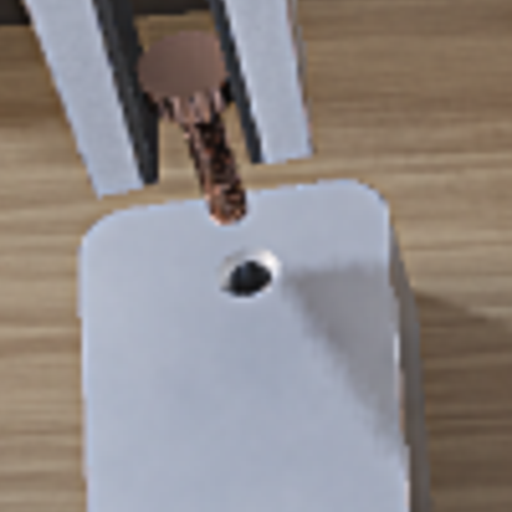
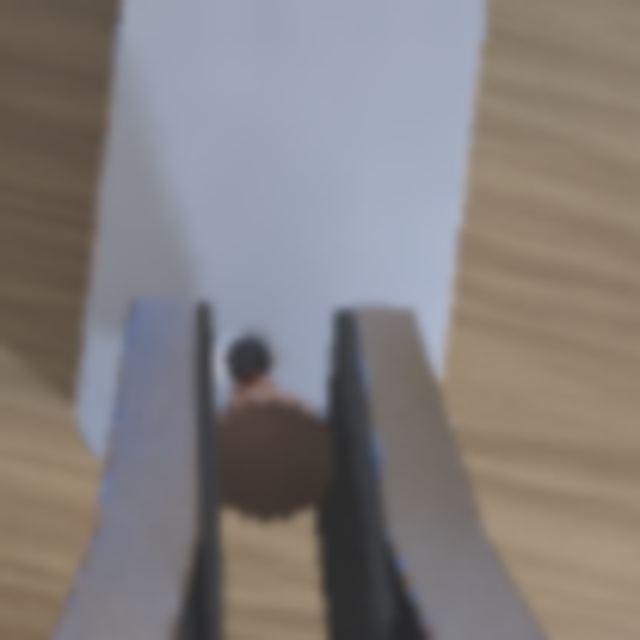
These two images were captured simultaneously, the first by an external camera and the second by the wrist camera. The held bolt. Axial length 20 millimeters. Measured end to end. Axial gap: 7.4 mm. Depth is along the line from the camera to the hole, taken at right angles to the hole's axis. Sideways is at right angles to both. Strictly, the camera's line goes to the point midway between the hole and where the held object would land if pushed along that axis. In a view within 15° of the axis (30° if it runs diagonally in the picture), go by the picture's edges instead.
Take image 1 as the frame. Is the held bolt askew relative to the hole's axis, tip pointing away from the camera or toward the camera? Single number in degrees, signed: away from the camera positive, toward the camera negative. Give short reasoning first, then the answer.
If it were straight, the held bolt would be seen about 42° from end-on
It's seen about 47° from end-on
Its rear end leans 47 - 42 = 5° away from the camera, so its tip points toward the camera
Answer: -5
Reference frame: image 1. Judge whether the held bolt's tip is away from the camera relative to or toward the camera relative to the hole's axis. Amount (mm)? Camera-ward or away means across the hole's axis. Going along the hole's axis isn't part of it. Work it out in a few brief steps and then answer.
Tip at (229, 211), hole at (247, 272)
Gap along the axis ≈ 7.4 mm
Pushed straight in, it lands at (245, 260)
Its miss has a component of 12.3 px away from the camera
Scale that way ≈ 7.63 px/mm
Offset = 12.3 / 7.63 = 1.6 mm
Answer: Away, 1.6 mm
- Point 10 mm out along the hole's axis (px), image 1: (226, 207)
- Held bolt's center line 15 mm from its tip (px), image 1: (195, 101)
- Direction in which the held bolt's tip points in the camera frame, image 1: [0.05, 0.59, 0.80]
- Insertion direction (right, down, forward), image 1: [0.03, 0.53, 0.85]
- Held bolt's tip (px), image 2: (253, 395)
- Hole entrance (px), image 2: (248, 362)
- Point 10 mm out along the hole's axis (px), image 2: (256, 380)
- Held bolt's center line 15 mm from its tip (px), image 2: (266, 444)
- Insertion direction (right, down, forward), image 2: [-0.08, -0.04, 1.00]
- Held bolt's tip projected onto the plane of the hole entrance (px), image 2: (248, 381)
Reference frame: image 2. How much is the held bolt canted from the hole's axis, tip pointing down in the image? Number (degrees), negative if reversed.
-5
